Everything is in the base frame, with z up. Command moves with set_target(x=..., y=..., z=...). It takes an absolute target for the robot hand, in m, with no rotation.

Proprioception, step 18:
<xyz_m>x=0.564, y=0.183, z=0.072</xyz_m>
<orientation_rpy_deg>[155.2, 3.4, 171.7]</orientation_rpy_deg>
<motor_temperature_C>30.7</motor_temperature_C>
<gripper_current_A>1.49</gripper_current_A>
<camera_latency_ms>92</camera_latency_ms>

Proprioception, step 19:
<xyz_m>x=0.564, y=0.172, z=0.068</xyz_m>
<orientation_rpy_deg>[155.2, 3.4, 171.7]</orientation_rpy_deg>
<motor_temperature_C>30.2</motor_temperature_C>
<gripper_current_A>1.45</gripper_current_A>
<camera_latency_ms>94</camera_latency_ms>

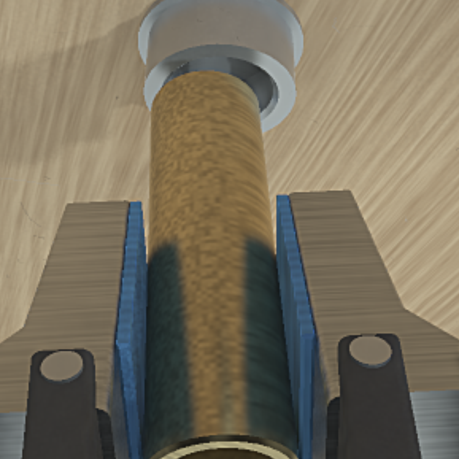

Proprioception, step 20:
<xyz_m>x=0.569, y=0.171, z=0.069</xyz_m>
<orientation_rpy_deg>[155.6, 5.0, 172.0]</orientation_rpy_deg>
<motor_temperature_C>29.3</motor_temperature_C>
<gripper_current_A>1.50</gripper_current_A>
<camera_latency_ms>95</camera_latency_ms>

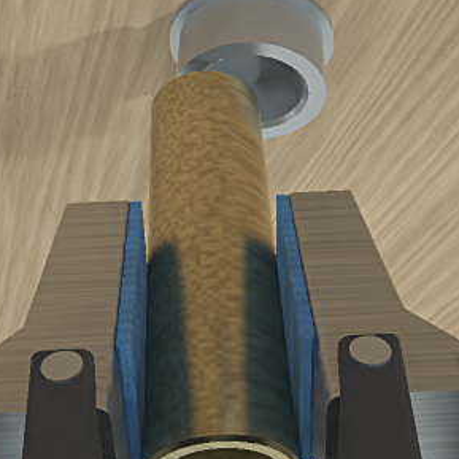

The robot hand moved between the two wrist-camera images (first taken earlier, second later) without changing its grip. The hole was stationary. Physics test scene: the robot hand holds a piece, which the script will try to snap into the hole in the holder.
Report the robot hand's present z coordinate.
0.069 m
